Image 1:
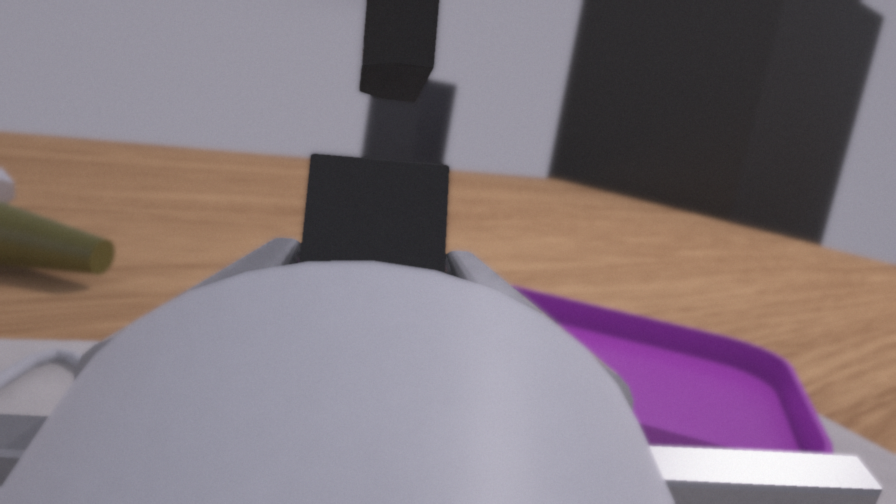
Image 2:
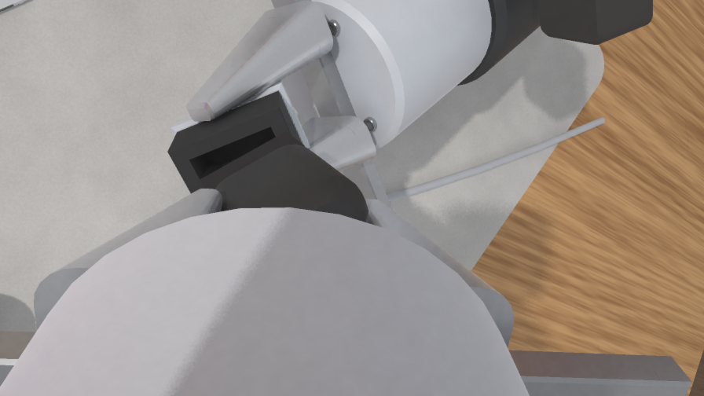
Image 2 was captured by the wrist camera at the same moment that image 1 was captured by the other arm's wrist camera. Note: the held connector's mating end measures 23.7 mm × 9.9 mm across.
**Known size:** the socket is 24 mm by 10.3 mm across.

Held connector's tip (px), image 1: (392, 84)
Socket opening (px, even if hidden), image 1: (377, 198)
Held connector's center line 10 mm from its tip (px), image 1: (397, 20)
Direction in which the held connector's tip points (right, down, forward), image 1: [-0.08, 1.00, -0.02]
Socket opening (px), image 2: (238, 159)
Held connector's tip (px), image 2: (253, 171)
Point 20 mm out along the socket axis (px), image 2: (233, 188)
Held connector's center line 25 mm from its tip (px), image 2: (277, 201)
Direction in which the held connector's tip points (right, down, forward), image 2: [-0.35, -0.29, 0.89]
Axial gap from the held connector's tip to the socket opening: 16.8 mm
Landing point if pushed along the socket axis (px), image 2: (255, 149)
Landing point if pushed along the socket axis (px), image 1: (385, 186)
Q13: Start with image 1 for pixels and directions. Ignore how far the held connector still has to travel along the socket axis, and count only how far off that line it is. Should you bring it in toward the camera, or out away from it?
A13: Out away from it
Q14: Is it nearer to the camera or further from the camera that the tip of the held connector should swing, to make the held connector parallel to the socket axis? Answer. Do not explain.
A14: Nearer
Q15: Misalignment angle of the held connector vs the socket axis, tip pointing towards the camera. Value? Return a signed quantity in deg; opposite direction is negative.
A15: -15
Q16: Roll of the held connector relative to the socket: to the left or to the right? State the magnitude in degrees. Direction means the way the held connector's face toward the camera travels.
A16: Right, 3°
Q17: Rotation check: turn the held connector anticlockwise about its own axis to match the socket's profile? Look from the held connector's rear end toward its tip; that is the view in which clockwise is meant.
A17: No
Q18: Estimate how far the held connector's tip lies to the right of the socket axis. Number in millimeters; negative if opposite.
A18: 1.0
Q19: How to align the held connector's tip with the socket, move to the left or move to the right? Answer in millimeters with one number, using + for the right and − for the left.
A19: -1.0
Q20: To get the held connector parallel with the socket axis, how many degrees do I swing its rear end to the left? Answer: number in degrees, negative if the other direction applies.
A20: 1
